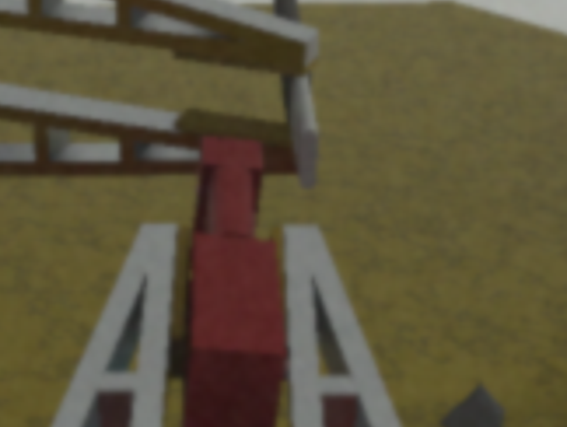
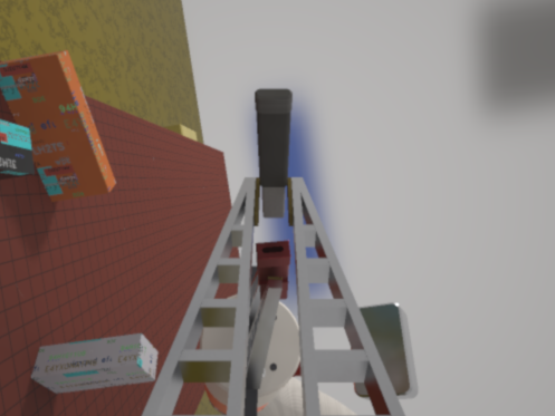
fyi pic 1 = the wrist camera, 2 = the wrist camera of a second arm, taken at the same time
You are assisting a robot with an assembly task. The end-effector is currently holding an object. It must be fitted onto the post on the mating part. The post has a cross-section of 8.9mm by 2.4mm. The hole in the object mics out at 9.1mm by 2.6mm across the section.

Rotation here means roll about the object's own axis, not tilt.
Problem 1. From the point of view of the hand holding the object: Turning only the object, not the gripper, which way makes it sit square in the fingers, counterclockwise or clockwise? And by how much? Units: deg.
5° counterclockwise
